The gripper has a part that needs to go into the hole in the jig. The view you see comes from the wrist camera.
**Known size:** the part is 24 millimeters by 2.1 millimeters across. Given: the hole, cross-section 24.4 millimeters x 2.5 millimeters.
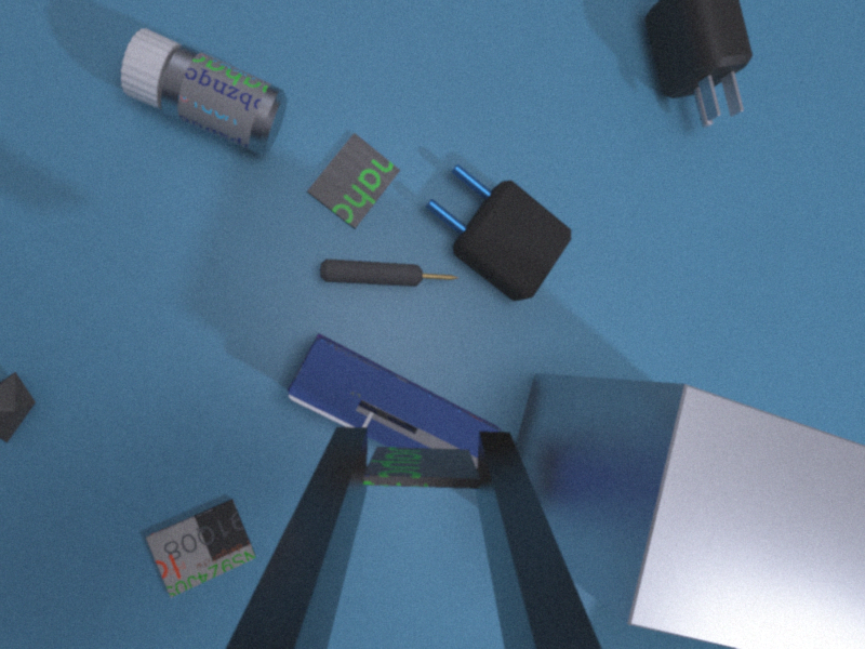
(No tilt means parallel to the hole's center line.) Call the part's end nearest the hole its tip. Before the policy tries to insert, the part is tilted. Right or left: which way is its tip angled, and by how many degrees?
Right, 11 degrees

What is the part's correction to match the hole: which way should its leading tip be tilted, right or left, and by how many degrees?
Left, 11 degrees

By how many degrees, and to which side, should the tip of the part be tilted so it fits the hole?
11° to the left

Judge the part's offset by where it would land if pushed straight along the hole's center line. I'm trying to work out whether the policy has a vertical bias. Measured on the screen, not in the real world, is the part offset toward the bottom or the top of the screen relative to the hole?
Top

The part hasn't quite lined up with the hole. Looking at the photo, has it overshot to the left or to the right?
It has overshot to the right.

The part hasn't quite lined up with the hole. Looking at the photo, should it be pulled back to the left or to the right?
It should be pulled back to the left.

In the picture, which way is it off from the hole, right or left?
right

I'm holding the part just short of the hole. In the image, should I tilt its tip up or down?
Up

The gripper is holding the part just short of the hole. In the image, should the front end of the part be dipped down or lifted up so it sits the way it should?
up

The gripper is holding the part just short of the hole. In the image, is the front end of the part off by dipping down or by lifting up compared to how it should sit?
down

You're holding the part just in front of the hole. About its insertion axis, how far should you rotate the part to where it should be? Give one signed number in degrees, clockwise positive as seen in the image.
+26°

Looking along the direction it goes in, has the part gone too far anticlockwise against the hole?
Yes

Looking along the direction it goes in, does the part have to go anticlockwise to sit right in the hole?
No
